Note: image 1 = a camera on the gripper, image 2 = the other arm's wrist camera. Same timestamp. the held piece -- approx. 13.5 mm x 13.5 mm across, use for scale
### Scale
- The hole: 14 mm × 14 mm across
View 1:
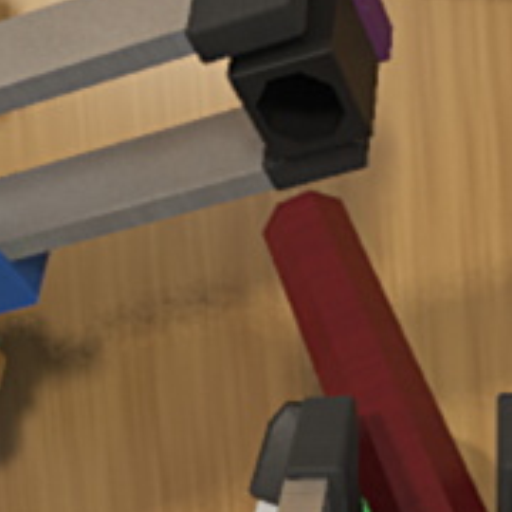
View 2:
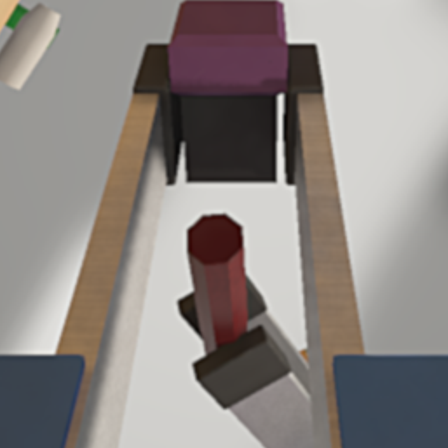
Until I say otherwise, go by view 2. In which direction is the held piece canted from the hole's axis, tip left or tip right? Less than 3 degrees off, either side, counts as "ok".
ok
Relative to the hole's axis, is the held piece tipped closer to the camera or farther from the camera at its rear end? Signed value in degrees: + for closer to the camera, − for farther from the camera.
-21
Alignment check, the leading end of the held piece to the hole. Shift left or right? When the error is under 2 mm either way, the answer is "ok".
Right
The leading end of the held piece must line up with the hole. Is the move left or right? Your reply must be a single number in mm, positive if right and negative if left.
4.6
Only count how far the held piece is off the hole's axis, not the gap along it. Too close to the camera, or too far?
Too far.
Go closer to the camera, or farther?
Closer.
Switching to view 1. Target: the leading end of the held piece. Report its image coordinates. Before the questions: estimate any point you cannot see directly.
[307, 227]
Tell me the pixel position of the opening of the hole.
[300, 109]
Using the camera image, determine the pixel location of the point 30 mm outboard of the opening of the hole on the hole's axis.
[282, 239]
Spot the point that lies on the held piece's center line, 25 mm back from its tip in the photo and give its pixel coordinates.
[350, 329]
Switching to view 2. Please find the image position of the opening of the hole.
[232, 159]
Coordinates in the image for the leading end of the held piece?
[214, 238]
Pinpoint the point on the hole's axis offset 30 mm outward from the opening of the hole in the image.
[235, 263]
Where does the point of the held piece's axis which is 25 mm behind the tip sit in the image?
[219, 283]
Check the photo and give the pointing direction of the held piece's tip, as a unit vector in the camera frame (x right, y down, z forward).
[0.00, -0.64, -0.77]
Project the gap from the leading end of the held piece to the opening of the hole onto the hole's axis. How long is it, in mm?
23.4 mm
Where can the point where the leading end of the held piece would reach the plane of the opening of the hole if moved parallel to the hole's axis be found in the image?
[211, 155]
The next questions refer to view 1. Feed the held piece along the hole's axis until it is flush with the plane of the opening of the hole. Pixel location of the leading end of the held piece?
[319, 128]
